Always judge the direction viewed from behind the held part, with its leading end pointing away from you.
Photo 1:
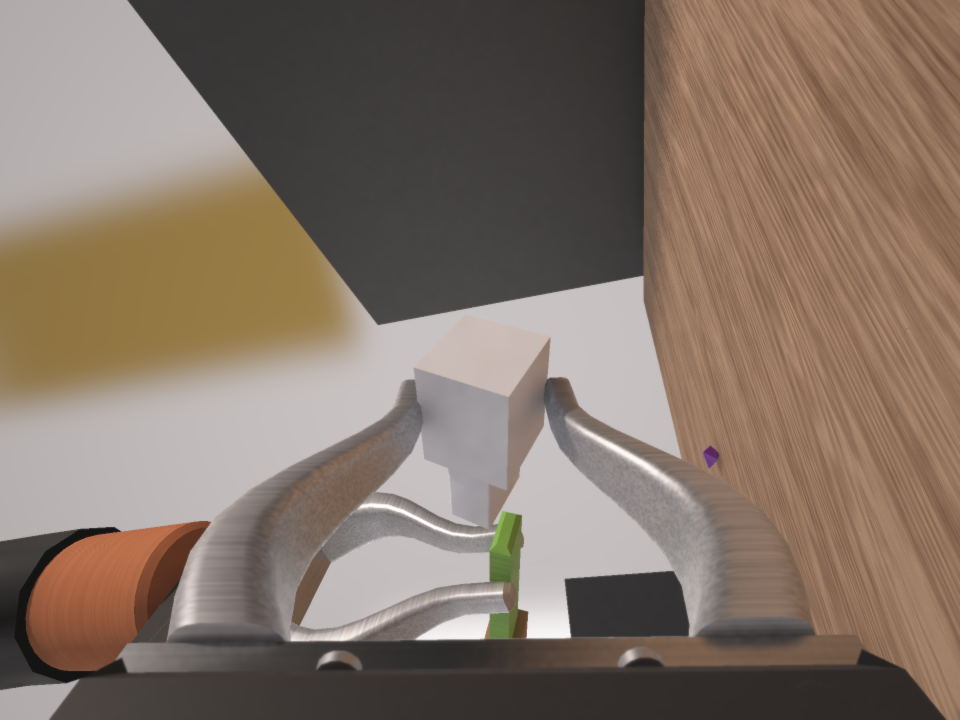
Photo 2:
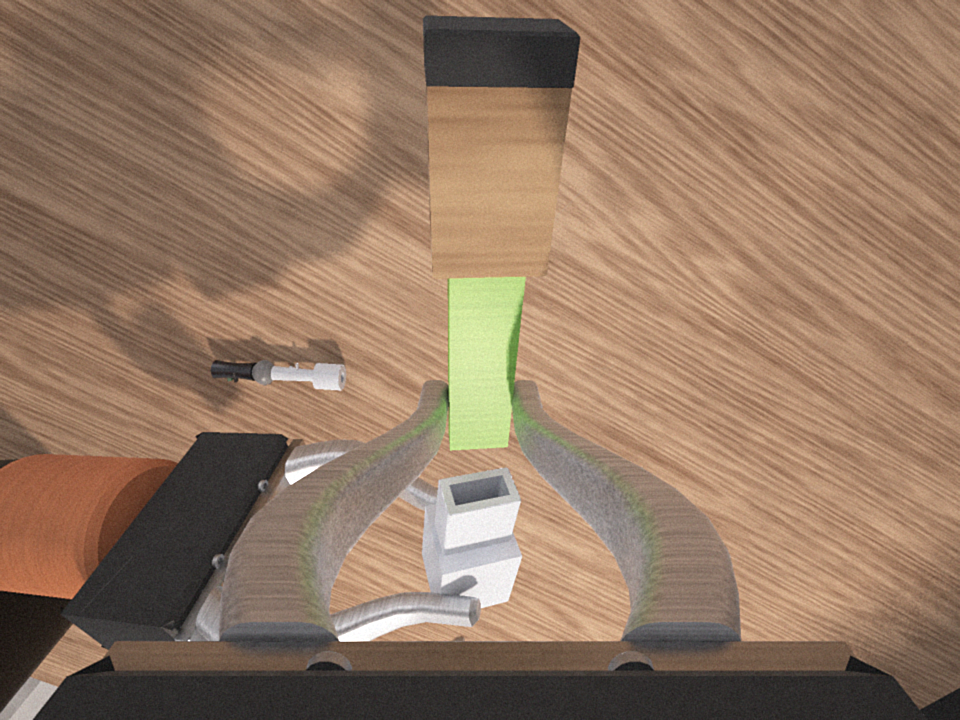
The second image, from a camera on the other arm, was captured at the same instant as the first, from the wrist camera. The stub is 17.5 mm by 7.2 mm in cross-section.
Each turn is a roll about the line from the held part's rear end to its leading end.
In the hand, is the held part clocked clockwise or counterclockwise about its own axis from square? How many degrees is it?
Clockwise, 27°
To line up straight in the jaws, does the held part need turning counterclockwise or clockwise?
Counterclockwise
